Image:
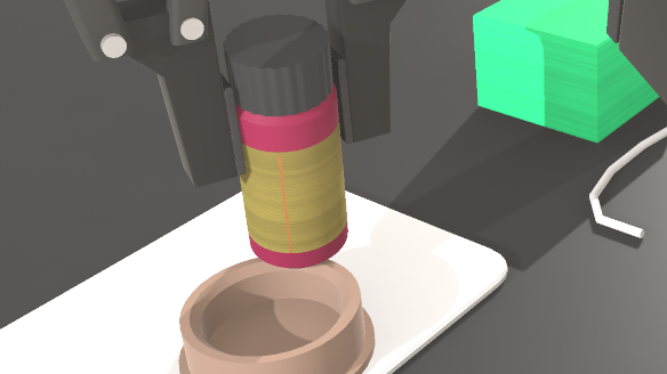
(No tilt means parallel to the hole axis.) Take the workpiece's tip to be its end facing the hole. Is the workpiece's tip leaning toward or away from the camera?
It's leaning away from the camera.

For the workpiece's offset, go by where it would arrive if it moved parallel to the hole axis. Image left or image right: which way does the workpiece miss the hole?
Image right

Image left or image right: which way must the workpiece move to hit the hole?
Image left

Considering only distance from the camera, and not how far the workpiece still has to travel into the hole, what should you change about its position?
Move it closer to the camera

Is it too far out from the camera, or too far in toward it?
Too far out from the camera, 21.2 mm.
